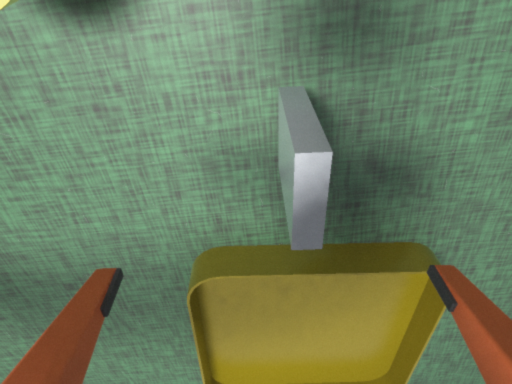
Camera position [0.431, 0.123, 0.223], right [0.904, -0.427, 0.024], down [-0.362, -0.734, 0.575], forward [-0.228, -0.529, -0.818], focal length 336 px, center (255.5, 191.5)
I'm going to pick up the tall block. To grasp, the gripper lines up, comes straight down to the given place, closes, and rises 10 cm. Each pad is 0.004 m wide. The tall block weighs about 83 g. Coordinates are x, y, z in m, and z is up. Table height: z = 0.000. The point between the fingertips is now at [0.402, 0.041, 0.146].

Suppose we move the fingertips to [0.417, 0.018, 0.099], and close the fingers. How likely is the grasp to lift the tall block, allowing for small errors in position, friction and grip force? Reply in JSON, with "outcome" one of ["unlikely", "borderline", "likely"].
{"outcome": "unlikely"}

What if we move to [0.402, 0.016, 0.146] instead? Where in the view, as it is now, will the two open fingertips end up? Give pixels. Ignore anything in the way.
[165, 312] and [437, 308]

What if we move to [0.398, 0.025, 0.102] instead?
[166, 222] and [384, 220]

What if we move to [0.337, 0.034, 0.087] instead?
[64, 232] and [258, 231]

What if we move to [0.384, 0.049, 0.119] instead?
[94, 221] and [351, 220]
